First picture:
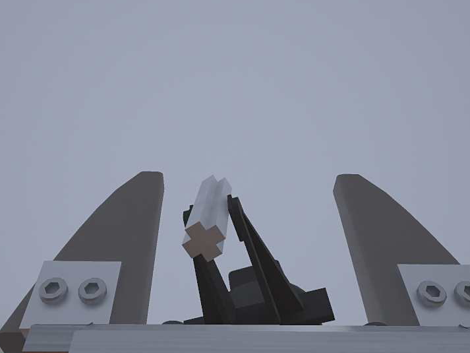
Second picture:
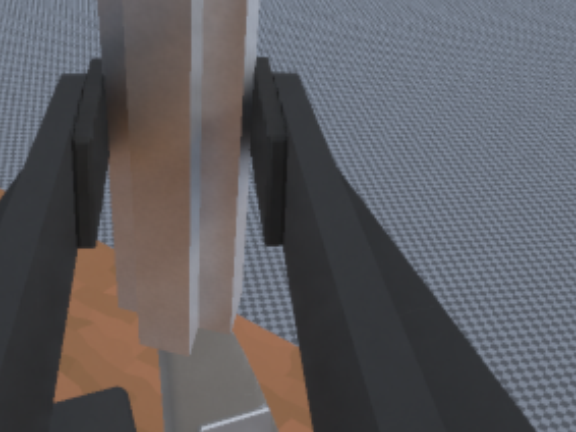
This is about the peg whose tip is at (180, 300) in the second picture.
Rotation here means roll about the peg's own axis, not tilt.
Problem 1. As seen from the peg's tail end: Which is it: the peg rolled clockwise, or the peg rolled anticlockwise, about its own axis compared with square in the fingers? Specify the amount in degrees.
Clockwise, 16 deg
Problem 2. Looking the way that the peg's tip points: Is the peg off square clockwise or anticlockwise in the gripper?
Clockwise
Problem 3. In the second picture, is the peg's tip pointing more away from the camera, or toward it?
Away
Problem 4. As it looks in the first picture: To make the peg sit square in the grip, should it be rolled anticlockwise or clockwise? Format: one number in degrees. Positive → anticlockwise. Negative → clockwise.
-16
